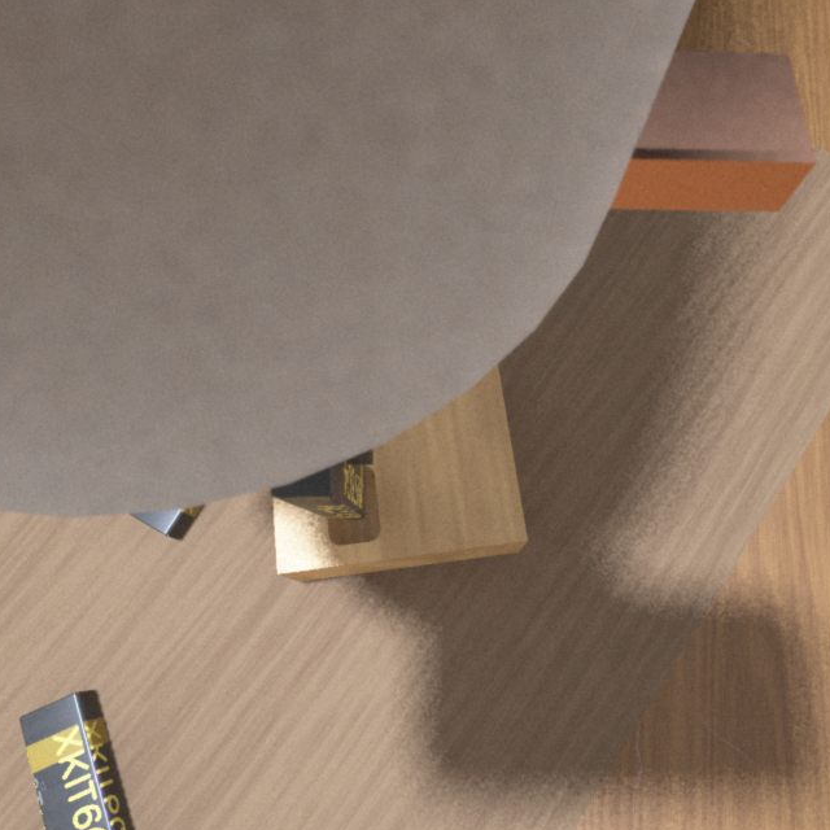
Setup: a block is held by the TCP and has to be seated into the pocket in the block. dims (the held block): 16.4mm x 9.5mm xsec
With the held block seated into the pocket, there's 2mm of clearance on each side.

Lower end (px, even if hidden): (346, 486)
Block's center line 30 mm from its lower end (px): (329, 470)
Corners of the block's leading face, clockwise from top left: (329, 455), (364, 455), (363, 518), (327, 517)
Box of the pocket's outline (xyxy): [323, 464, 381, 547]
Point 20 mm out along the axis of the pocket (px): (338, 487)
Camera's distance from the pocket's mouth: 16.6 cm
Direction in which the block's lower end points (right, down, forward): [-0.02, 0.15, 0.99]
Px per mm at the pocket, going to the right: 3.8
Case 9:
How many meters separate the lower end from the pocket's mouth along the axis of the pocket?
Hard to tell when looking along the axis: probably 0.000 to 0.011 m. A look from the side would help.
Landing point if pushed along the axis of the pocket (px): (351, 494)
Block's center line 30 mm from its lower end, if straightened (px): (322, 452)
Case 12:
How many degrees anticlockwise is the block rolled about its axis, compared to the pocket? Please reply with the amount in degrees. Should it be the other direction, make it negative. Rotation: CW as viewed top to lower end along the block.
-8
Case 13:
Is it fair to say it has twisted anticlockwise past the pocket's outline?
No
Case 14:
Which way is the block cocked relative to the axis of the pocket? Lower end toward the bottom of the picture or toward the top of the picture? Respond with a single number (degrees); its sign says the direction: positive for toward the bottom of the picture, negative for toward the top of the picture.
-7
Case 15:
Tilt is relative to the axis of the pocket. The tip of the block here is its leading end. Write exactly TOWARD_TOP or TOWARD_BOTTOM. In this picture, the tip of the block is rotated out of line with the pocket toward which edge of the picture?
TOWARD_TOP
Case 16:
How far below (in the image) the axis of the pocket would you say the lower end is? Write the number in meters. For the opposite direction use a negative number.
-0.003
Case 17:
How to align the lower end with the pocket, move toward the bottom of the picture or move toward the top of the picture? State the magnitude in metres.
Down, 0.003 m
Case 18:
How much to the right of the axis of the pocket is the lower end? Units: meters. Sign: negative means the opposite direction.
0.000
